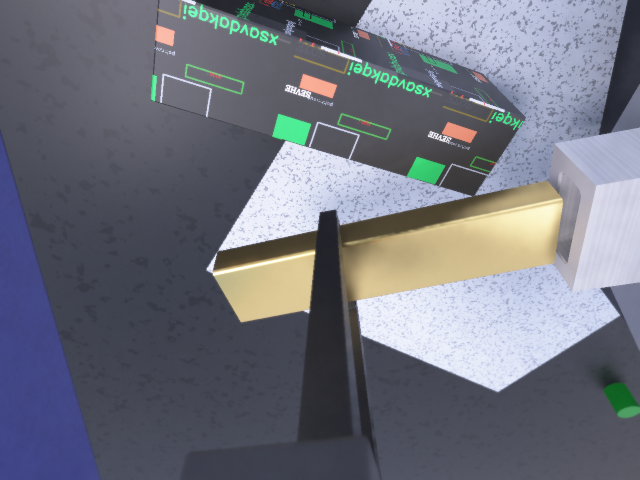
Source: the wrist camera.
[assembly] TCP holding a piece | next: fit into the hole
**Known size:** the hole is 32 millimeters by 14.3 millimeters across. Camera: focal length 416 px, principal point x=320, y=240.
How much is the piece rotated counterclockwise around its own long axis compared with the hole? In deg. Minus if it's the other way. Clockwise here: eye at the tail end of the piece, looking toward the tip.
-1

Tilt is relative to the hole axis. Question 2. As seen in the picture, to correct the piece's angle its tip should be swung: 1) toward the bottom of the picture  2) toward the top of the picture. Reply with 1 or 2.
1

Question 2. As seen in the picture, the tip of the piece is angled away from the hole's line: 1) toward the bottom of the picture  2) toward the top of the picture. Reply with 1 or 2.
2

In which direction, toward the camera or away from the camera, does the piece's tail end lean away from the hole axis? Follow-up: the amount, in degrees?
Away, 1°

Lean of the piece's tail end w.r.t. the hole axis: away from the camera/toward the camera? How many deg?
Away, 1°

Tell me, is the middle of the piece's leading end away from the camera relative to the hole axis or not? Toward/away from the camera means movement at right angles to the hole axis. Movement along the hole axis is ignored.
Yes
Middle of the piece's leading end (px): x=549, y=223
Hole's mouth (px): x=563, y=219
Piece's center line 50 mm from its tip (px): x=414, y=250
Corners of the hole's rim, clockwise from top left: x=560, y=171, x=580, y=192, x=566, y=264, x=549, y=240
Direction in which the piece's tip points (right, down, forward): [0.97, -0.21, -0.14]
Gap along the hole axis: 3.7 mm
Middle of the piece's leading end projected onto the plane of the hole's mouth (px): x=560, y=221
